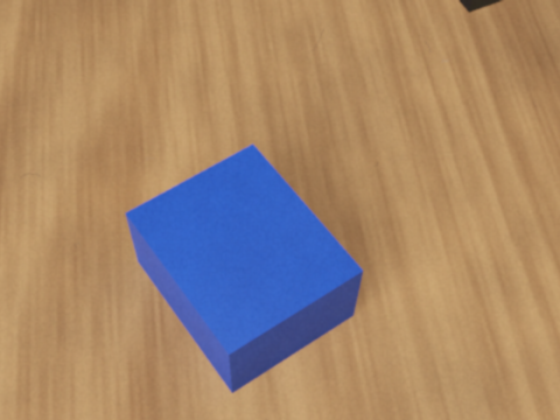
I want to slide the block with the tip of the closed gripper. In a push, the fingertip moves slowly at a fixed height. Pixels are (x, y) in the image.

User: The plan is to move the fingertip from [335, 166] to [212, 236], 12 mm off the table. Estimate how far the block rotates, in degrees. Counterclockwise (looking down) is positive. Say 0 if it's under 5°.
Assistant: 21
